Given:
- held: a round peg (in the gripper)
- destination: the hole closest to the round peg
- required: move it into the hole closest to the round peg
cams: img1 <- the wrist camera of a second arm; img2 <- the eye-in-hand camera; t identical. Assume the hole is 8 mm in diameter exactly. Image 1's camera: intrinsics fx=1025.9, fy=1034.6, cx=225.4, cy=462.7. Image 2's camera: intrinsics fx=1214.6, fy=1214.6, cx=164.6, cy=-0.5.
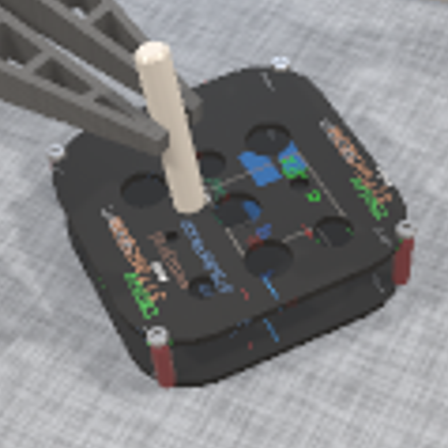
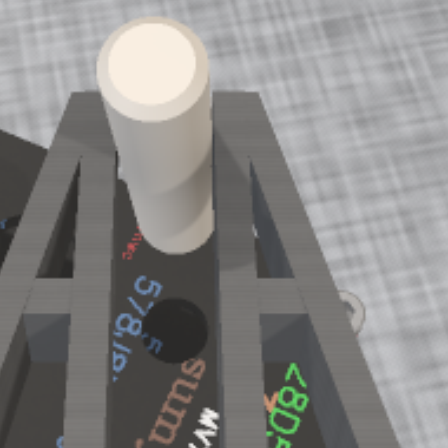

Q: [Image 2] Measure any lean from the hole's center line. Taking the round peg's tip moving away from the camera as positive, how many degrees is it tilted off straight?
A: 11°
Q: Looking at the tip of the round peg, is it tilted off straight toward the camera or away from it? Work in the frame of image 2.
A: Away
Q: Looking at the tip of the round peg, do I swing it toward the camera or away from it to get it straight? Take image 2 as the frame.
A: Toward
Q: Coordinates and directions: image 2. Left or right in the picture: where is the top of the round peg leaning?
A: Left
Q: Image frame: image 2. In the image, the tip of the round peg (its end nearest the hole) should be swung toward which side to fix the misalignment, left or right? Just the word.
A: left
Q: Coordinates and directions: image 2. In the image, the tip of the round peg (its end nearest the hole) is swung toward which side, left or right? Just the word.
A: right
